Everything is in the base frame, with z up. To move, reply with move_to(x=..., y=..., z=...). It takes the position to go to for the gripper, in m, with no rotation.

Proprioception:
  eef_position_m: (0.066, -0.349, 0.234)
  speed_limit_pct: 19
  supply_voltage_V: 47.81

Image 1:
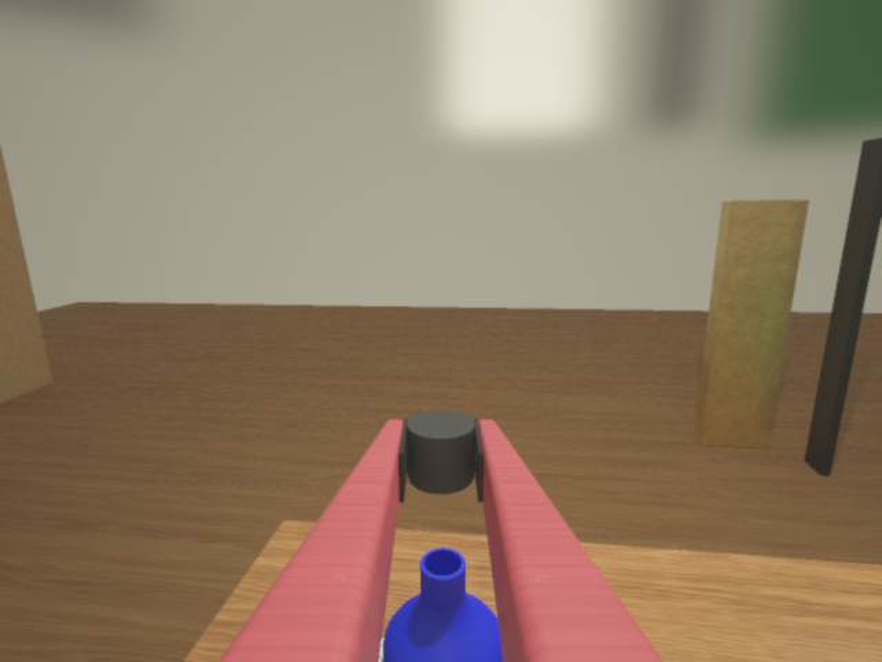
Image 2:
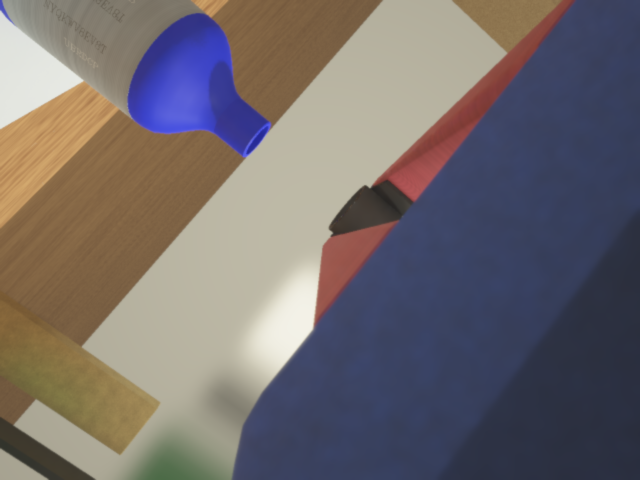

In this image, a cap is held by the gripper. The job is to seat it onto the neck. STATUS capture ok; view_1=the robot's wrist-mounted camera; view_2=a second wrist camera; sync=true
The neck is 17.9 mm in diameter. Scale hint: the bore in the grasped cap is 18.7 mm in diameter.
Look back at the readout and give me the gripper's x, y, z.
(0.066, -0.349, 0.234)
